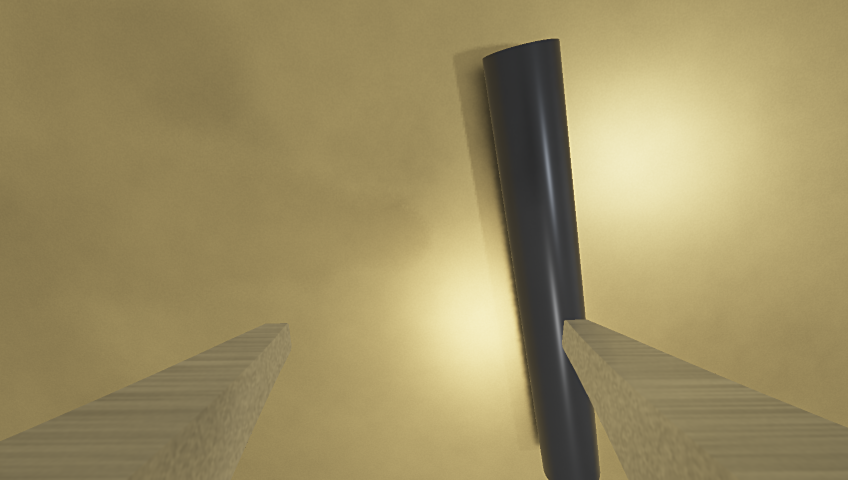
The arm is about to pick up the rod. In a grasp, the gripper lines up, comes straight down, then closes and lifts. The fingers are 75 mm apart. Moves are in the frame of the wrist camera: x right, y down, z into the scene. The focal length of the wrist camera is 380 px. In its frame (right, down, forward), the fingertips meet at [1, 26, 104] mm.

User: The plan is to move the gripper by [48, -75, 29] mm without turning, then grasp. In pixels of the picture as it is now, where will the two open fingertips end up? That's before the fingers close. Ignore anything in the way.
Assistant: [456, 100] and [670, 97]

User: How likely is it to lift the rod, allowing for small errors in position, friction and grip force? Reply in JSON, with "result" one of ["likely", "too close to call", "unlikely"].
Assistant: {"result": "unlikely"}
